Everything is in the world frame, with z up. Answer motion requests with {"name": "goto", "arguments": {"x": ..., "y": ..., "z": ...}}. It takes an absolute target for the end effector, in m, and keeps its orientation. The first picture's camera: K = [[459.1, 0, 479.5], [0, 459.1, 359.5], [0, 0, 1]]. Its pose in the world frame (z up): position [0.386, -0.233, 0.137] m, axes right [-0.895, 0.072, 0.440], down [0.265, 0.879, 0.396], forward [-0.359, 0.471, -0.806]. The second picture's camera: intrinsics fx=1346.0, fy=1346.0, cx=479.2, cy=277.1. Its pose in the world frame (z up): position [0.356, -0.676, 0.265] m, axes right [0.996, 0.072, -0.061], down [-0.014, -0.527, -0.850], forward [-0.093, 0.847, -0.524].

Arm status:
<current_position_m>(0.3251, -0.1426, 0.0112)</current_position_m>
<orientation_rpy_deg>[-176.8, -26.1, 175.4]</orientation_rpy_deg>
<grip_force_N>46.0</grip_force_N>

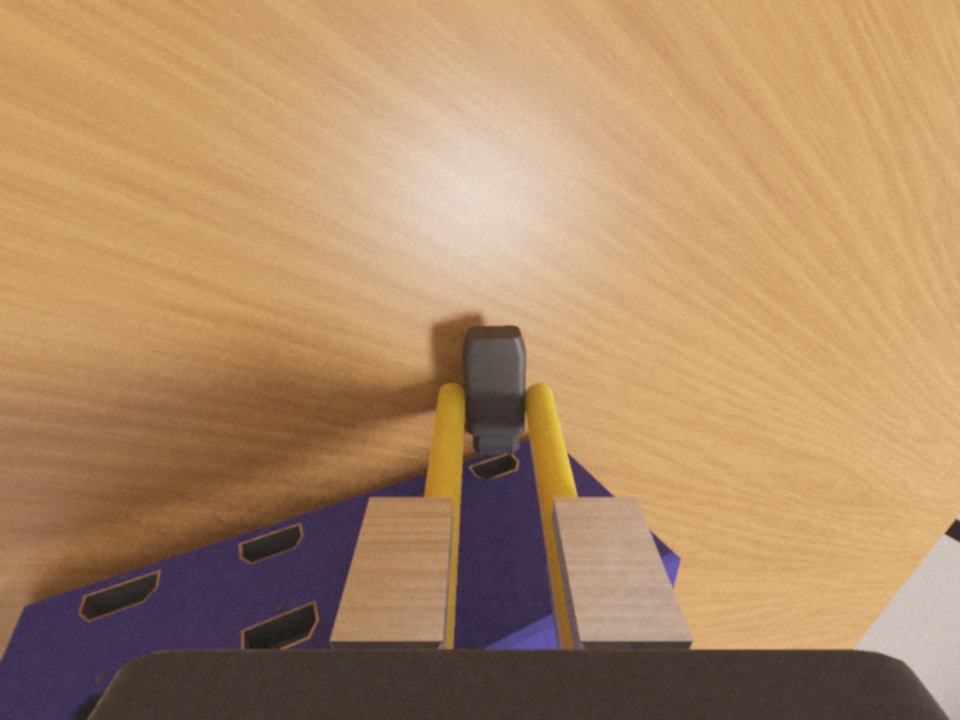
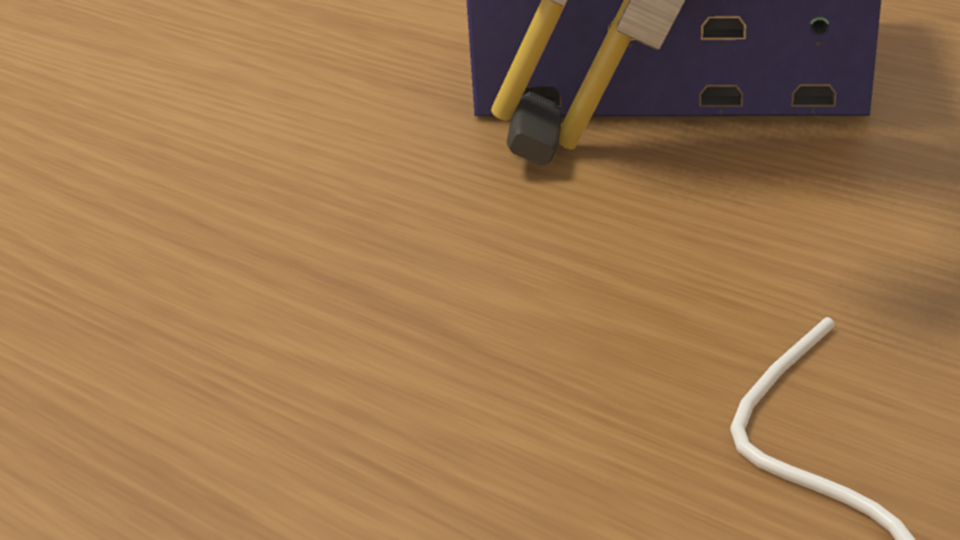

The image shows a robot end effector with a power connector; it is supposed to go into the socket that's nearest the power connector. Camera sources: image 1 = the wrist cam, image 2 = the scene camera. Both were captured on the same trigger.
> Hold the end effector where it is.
{"name": "goto", "arguments": {"x": 0.3251, "y": -0.1426, "z": 0.0112}}
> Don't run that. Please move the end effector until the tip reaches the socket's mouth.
{"name": "goto", "arguments": {"x": 0.3256, "y": -0.1328, "z": 0.0111}}
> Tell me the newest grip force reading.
46.0 N
